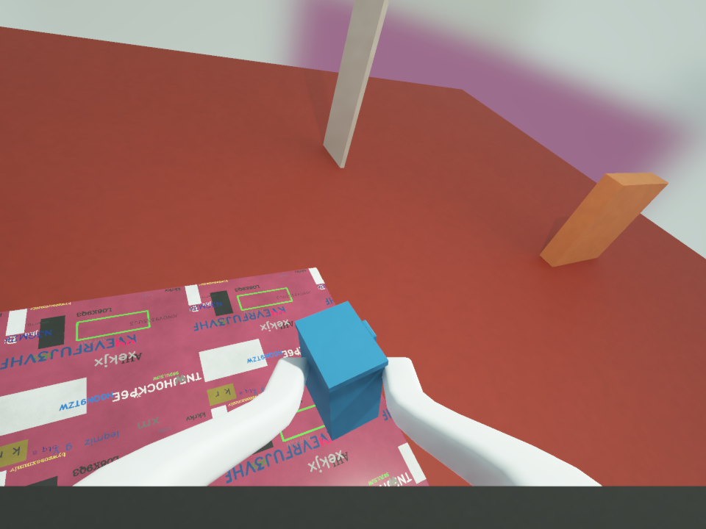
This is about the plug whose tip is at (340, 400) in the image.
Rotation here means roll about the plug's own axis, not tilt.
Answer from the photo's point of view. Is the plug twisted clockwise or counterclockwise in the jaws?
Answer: Counterclockwise
